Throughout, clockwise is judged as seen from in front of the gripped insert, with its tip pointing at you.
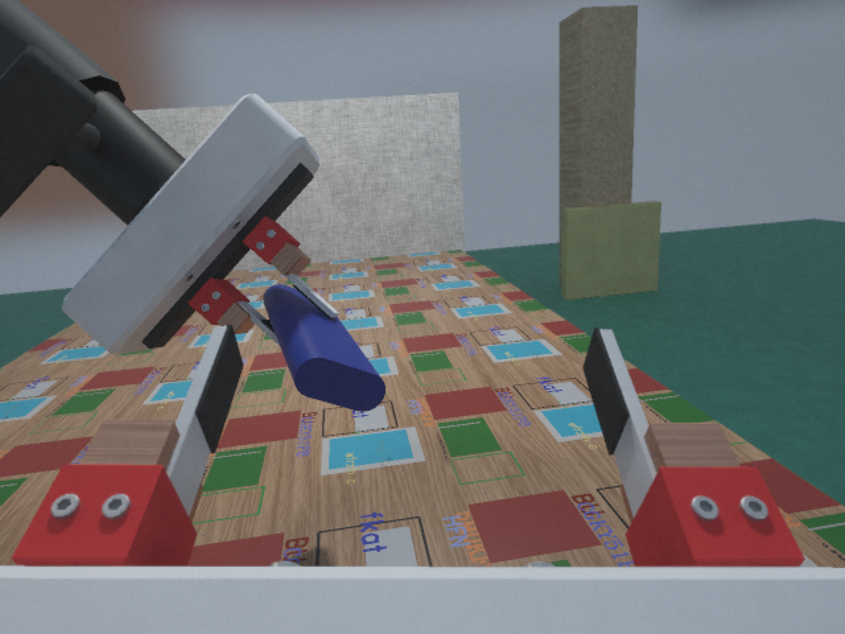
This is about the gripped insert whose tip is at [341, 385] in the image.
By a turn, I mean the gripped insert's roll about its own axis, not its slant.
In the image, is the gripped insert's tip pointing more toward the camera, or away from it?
Toward

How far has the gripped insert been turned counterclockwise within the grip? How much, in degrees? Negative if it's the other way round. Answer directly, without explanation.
17
